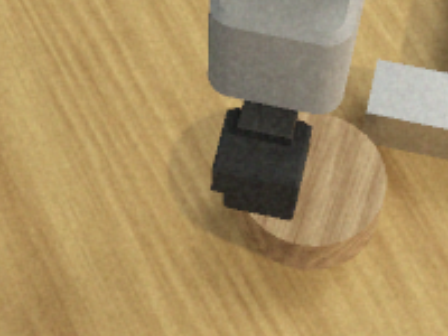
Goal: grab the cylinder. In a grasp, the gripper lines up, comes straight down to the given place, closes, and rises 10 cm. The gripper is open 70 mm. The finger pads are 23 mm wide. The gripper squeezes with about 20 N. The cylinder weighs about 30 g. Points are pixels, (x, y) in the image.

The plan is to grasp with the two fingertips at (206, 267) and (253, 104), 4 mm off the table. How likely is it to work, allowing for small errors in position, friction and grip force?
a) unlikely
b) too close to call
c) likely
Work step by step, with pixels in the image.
Way in: clear.
The fingers overlap it by 17 mm from their tips.
They meet a corner or a slope.
That's too steep for friction to hold.
Answer: a
